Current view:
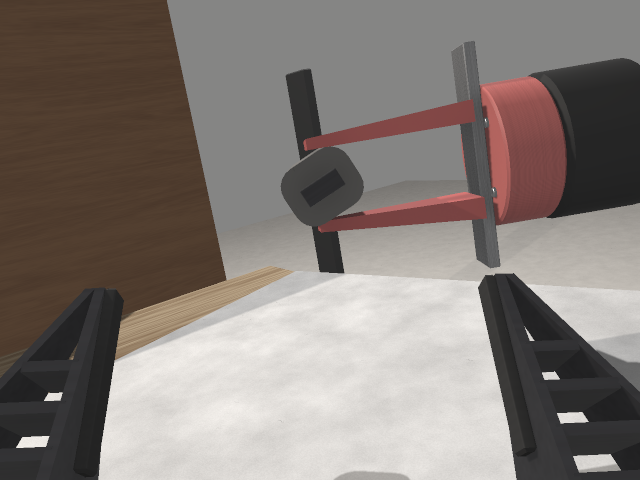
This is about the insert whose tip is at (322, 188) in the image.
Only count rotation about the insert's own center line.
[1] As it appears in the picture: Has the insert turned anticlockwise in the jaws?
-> Yes

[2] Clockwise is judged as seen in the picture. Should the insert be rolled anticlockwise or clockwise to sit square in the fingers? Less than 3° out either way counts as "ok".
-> Clockwise
